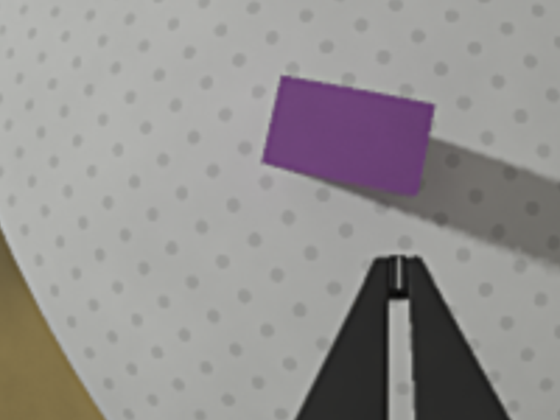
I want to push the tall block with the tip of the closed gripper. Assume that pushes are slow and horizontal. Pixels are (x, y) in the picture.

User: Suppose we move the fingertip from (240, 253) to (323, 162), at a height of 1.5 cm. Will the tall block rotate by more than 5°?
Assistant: Yes.
